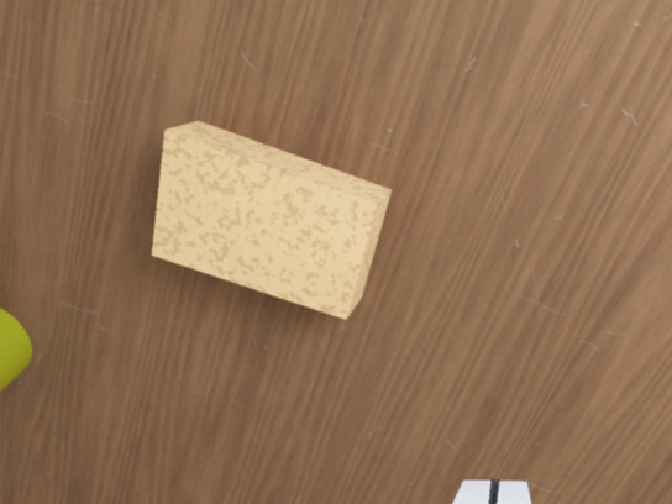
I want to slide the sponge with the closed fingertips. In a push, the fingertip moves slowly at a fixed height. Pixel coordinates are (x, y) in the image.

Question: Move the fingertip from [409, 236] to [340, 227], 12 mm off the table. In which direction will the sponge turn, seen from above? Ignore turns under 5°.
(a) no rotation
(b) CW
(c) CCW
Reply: a
